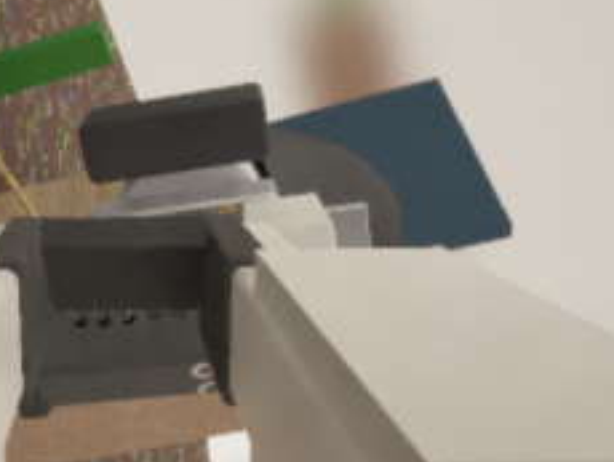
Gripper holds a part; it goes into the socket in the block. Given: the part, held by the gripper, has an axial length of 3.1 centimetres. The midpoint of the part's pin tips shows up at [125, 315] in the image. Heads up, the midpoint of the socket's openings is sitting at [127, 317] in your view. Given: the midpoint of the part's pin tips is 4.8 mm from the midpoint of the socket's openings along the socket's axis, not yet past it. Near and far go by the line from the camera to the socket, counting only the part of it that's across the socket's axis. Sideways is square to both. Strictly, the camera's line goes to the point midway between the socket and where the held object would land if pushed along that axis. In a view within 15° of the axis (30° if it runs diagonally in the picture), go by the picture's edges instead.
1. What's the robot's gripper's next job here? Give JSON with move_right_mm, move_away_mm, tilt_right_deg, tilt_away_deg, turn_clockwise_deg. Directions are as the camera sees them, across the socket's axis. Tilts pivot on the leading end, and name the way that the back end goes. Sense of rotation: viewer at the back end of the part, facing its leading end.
{"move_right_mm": 0.3, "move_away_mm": 2.2, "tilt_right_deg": -10, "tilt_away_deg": 9, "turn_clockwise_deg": 0}
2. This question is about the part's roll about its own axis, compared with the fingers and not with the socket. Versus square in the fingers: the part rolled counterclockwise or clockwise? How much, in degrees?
0°
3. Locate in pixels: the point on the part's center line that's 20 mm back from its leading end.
[124, 265]
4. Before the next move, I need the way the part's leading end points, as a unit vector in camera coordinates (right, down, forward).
[0.00, 0.49, 0.87]
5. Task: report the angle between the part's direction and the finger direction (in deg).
42
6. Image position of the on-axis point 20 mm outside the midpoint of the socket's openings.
[103, 265]
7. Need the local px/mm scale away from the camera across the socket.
4.2
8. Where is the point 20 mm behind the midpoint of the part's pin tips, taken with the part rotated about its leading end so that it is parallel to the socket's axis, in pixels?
[99, 260]
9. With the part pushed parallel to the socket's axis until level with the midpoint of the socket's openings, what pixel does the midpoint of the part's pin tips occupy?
[130, 327]
